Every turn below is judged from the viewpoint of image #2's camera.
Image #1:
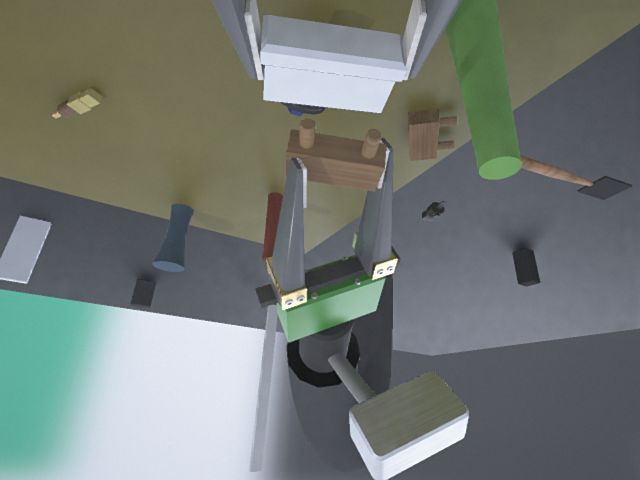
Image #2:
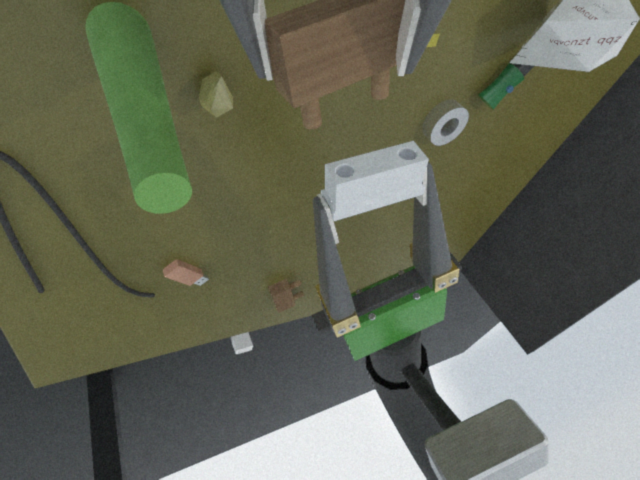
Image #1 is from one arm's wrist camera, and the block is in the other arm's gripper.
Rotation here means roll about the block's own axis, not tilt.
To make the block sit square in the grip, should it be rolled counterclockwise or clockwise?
clockwise
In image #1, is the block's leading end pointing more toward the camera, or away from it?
toward
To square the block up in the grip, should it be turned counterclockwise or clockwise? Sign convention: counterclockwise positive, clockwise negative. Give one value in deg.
-28
